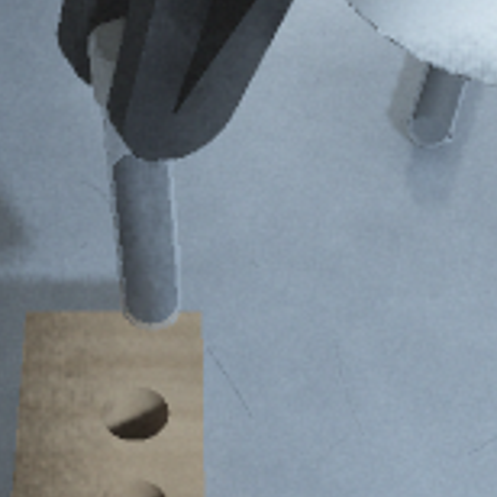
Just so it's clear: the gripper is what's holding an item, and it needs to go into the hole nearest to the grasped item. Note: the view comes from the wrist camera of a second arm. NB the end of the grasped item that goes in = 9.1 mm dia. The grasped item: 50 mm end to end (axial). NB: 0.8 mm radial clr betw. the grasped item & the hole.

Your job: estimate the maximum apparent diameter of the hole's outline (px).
68 px

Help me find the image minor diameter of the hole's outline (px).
54 px

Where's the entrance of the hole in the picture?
(135, 413)

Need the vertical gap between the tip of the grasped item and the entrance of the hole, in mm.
23.6 mm

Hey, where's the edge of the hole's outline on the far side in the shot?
(134, 386)

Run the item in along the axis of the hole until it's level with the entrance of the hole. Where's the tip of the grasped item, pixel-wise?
(154, 406)

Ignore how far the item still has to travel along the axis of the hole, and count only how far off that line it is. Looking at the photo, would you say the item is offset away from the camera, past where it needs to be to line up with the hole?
Yes

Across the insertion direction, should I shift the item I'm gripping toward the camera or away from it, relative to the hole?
I should shift it toward the camera.

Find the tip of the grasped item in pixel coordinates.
(152, 311)

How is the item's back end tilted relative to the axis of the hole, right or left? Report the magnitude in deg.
Left, 3°

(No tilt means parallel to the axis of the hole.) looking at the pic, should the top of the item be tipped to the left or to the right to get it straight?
right

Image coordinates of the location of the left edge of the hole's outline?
(101, 414)

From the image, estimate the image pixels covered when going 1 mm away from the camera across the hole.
5.1

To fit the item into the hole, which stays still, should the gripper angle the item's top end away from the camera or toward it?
Angle the top end 6 degrees toward the camera.

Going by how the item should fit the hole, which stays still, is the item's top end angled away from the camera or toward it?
The top end is angled 6 degrees away from the camera.
